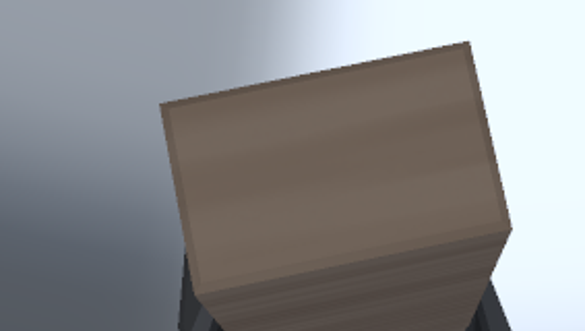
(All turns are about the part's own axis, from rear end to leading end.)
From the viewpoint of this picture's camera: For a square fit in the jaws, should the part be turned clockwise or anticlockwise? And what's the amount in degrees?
Clockwise, 14 deg
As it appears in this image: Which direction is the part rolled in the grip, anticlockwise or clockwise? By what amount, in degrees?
Anticlockwise, 14 deg
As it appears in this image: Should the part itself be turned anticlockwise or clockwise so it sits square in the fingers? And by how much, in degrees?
Clockwise, 14 deg
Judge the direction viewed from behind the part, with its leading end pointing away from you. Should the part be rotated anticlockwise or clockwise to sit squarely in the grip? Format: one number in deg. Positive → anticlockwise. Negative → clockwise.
+14
